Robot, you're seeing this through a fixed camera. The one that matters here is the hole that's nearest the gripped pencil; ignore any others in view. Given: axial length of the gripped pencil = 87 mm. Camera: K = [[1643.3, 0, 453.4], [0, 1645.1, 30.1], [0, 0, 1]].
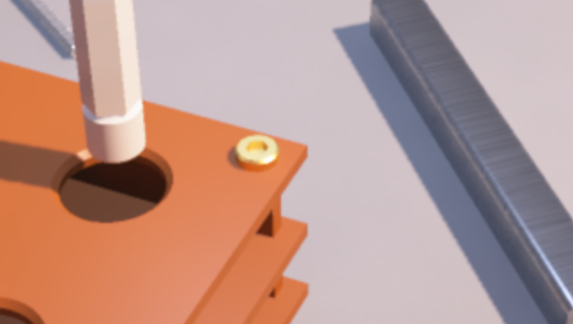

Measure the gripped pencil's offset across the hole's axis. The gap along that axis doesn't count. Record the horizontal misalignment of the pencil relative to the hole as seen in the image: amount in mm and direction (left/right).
1.0 mm right
